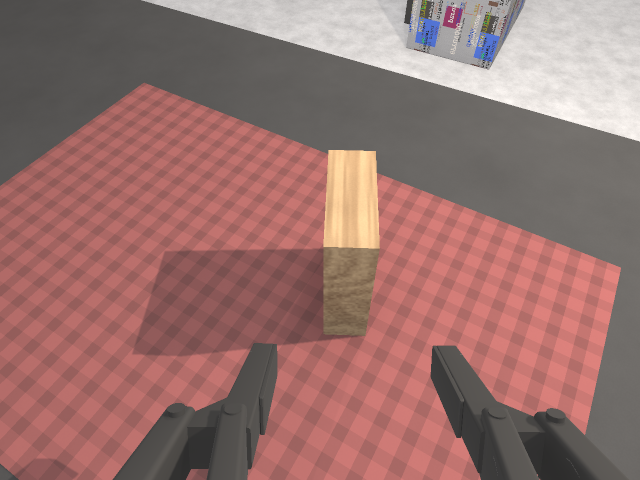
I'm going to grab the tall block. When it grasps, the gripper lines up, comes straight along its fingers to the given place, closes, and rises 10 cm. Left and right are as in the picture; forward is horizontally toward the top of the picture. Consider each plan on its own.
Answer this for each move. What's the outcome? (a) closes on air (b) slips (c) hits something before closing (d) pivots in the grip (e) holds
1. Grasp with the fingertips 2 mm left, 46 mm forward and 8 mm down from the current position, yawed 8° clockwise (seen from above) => b
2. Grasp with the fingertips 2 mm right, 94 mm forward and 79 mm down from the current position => c
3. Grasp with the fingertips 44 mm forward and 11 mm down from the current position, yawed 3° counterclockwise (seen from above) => a
